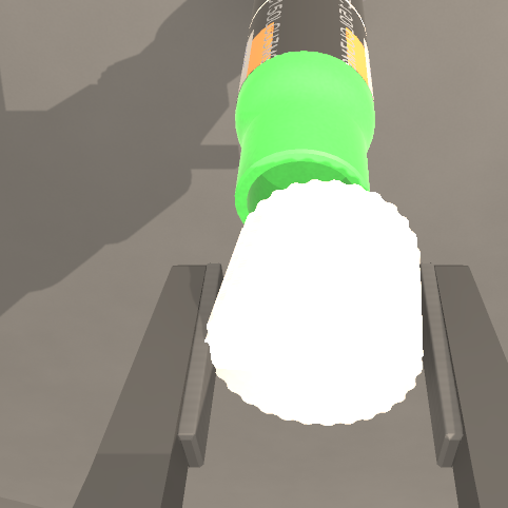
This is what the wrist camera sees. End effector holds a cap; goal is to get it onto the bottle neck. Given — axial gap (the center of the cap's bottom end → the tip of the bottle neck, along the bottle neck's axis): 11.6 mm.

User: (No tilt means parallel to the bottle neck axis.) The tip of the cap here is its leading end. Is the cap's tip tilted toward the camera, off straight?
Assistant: No.
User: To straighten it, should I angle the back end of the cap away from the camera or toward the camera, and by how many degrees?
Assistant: Away from the camera, 9 degrees
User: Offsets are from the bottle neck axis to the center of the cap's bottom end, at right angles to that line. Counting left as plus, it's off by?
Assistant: -4.3 mm
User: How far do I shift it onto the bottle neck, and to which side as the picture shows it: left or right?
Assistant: 4.3 mm to the left
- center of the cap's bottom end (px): (328, 257)
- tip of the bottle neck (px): (302, 205)
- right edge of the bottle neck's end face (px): (367, 206)
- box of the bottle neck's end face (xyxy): [237, 153, 367, 250]
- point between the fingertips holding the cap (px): (320, 279)
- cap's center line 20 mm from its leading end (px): (313, 349)
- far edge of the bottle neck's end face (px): (303, 250)
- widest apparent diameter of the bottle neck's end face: 130 px
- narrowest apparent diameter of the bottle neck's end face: 96 px
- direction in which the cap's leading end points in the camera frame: [0.11, -0.58, 0.81]
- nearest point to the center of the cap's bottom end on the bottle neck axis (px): (301, 254)
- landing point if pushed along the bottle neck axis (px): (327, 207)
